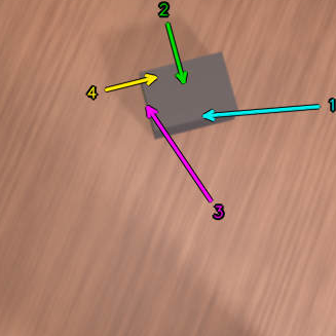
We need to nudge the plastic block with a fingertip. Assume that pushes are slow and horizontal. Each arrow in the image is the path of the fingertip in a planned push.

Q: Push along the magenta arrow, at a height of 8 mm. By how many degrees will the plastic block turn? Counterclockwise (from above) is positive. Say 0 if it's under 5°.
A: -49
